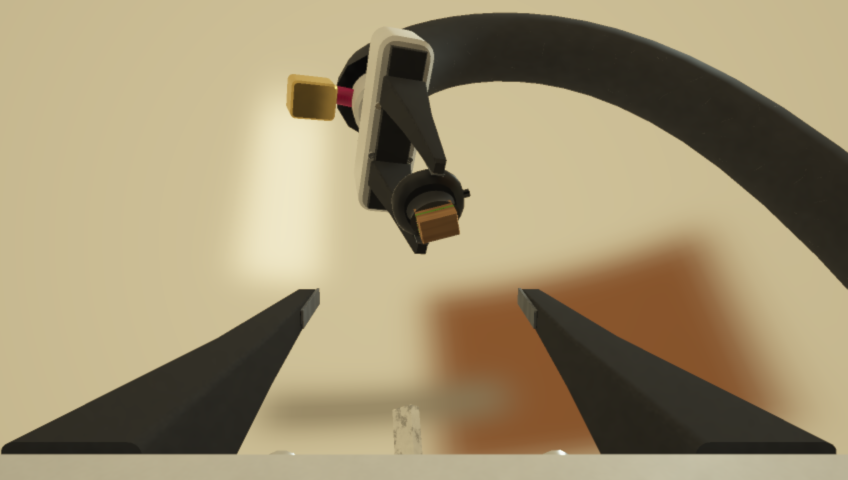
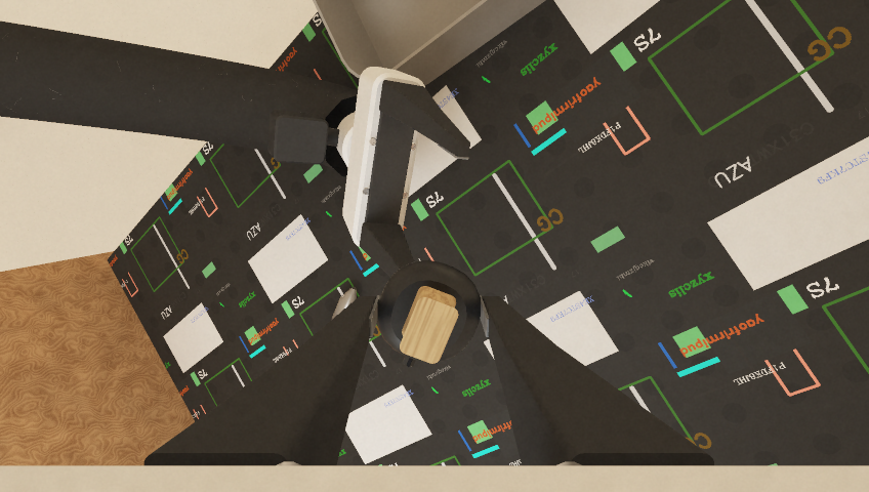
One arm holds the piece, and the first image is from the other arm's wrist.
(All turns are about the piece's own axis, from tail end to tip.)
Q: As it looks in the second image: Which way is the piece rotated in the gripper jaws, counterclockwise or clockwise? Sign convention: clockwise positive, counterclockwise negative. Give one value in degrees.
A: 22

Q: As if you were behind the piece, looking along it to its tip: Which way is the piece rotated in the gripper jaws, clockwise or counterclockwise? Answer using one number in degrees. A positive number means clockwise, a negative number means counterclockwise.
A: 22

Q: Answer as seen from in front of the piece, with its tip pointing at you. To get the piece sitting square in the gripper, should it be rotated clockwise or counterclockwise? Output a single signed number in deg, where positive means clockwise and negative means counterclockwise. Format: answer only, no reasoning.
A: 22

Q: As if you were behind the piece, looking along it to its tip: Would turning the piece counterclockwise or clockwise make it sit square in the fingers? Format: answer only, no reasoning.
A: counterclockwise
